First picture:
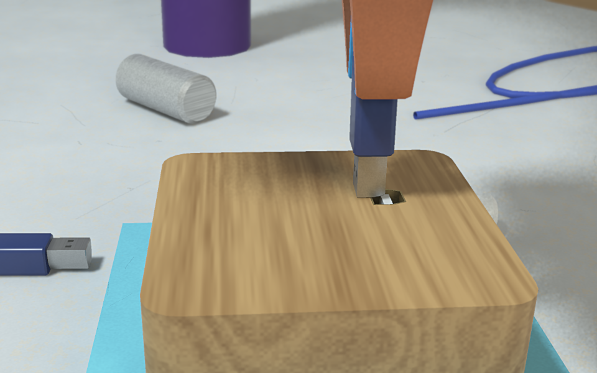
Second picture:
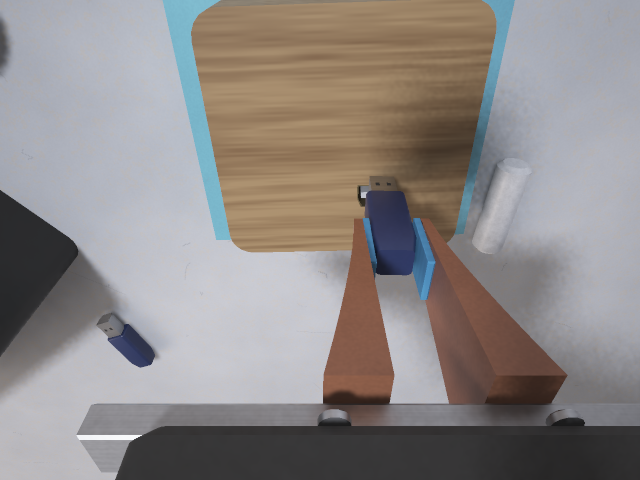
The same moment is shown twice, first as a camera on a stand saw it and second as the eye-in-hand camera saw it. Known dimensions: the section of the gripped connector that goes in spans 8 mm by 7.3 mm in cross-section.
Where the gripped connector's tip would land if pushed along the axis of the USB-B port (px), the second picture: (380, 185)
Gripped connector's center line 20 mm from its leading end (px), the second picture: (386, 218)
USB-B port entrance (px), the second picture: (370, 196)
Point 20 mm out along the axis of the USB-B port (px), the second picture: (377, 229)
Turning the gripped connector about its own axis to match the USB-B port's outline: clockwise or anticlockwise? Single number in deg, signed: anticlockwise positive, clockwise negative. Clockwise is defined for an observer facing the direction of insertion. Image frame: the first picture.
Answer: 2
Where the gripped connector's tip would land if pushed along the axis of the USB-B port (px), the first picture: (369, 191)
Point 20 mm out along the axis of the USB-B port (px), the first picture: (392, 122)
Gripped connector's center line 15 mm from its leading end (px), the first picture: (371, 136)
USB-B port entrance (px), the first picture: (386, 196)
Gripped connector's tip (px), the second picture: (380, 185)
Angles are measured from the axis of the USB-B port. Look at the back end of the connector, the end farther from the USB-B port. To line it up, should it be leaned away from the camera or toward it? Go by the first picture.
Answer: Away
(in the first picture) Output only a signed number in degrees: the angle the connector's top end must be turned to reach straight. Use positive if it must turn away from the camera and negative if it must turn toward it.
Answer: 2
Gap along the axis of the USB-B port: 0.3 mm
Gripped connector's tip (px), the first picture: (369, 190)
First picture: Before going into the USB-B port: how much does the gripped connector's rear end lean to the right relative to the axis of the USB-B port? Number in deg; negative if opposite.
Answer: -1
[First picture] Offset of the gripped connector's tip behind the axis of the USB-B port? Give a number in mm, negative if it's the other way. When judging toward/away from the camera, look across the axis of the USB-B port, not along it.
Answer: 2.2
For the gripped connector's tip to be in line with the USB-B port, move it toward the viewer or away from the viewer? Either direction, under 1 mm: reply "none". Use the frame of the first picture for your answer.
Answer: Toward
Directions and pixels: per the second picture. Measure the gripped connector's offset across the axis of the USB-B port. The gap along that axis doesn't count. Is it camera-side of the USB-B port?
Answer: Yes.
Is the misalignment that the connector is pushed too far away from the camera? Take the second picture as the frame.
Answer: No
